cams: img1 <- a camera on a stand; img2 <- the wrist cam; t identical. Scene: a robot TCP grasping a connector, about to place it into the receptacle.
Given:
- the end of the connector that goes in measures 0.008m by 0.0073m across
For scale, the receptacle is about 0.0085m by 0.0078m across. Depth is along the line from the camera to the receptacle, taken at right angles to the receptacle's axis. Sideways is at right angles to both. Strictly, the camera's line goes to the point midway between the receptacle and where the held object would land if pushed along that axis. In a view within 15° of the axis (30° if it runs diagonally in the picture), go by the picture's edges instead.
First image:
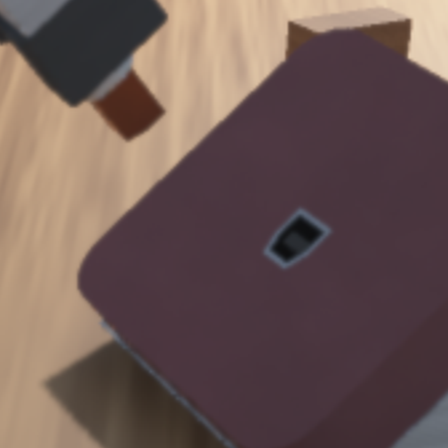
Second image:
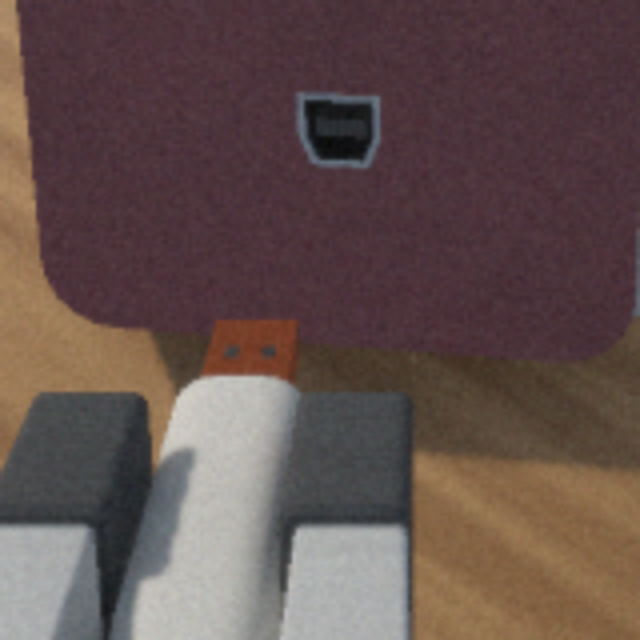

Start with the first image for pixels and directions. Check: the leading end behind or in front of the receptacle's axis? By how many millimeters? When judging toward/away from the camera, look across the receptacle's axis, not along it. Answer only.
In front, 0.7 mm

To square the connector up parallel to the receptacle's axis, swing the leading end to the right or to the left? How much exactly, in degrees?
Right, 1 degree
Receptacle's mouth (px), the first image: (295, 240)
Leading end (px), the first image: (136, 118)
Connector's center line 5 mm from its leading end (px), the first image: (120, 98)
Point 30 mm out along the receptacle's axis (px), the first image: (195, 115)
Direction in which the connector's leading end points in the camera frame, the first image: [0.49, 0.53, 0.70]
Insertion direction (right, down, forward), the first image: [0.55, 0.60, 0.58]
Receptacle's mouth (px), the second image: (339, 130)
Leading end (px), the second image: (258, 351)
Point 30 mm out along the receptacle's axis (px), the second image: (276, 252)
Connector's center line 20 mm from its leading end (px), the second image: (230, 484)
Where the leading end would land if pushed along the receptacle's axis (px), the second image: (338, 184)
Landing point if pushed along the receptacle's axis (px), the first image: (261, 270)
